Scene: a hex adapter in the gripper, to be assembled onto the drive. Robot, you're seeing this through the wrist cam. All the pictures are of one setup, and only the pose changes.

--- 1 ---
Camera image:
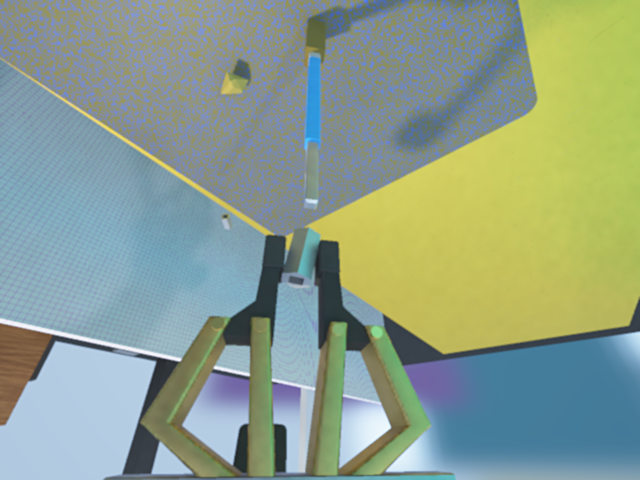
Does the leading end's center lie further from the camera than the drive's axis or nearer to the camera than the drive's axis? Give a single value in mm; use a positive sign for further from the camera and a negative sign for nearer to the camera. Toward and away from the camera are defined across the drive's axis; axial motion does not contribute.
8.5
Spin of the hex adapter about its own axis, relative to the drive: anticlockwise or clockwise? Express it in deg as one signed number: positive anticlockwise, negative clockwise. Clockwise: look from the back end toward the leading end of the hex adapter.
0.0
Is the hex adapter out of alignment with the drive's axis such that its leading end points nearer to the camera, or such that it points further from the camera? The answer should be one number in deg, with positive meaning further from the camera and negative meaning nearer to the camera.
1.2
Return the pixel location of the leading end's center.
[306, 235]
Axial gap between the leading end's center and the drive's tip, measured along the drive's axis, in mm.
12.2 mm

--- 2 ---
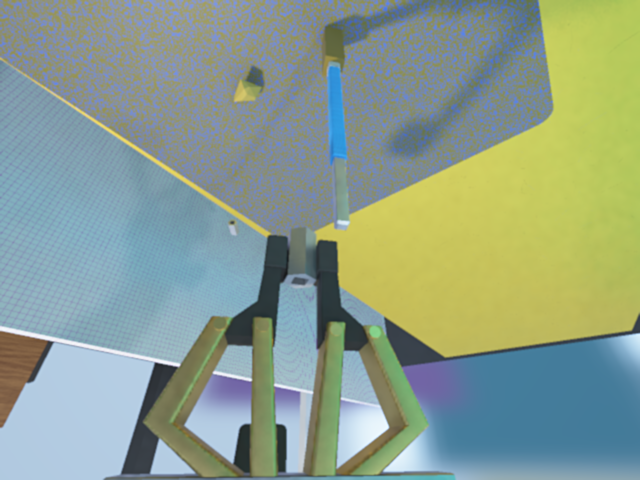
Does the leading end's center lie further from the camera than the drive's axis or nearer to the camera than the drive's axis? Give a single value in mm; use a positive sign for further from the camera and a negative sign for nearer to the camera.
6.2
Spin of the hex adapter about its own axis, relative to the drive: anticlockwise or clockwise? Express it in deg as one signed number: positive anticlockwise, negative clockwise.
-9.9
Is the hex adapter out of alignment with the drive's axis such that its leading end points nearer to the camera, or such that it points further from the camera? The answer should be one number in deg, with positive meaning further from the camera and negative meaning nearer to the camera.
0.0
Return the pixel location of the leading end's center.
[301, 235]
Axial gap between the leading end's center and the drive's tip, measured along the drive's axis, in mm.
0.1 mm

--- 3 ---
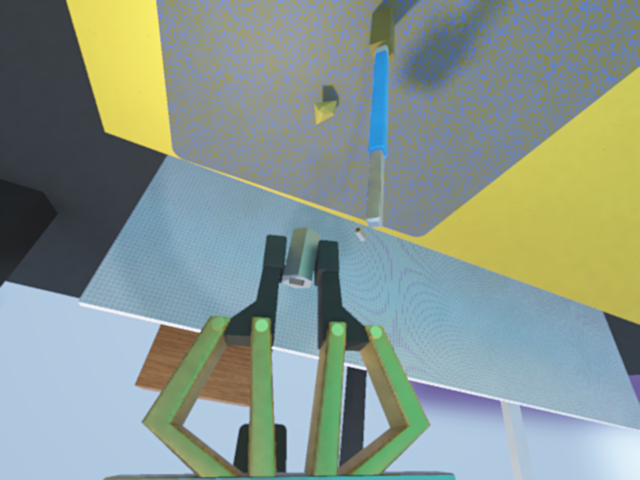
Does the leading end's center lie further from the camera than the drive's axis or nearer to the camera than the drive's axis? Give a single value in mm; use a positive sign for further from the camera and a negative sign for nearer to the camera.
13.4
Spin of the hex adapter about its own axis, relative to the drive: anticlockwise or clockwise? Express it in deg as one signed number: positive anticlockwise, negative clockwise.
-31.9
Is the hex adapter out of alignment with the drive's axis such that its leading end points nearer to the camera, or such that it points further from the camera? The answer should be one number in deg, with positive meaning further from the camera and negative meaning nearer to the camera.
0.0
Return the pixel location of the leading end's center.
[305, 235]
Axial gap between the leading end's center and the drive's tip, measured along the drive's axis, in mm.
1.4 mm

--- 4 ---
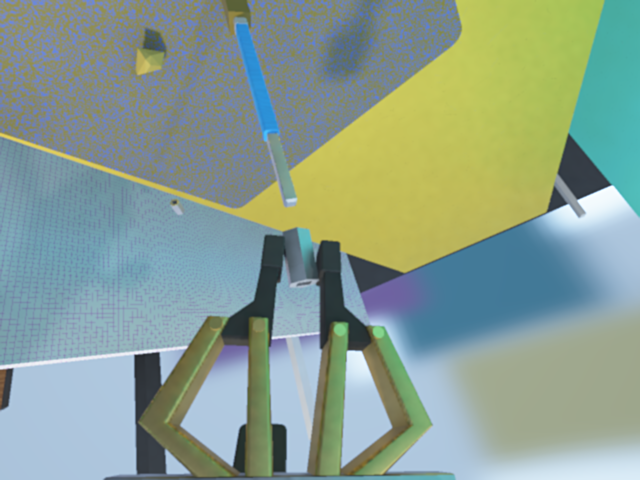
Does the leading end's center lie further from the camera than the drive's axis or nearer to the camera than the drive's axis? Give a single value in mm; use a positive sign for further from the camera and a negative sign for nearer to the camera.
-0.8
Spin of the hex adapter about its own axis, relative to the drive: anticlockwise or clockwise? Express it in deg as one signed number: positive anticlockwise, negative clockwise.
0.0
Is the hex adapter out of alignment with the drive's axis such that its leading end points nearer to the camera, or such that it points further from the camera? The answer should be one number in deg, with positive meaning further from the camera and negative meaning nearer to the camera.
-3.4
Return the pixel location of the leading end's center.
[295, 233]
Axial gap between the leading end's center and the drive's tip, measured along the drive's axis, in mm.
16.8 mm

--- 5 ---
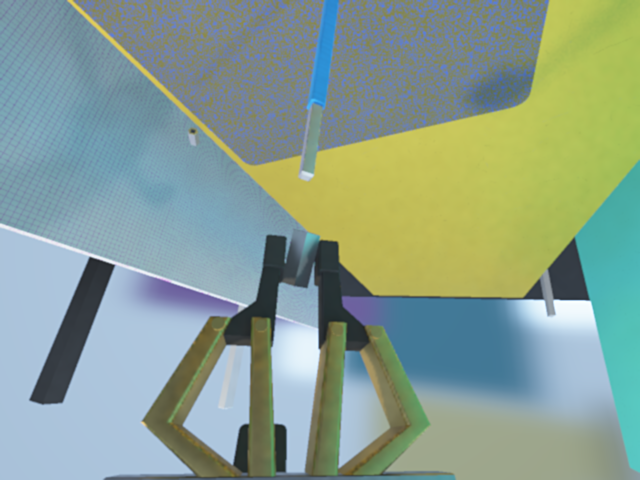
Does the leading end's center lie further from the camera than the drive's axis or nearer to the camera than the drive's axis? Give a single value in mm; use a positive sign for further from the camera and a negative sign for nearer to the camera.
3.6
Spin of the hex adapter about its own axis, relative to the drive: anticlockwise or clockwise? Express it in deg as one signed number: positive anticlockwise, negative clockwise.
15.0
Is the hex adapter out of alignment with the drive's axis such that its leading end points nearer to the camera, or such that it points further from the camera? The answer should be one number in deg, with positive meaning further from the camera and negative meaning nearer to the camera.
-18.9
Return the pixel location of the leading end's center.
[306, 232]
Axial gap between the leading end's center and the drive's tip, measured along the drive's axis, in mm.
28.0 mm
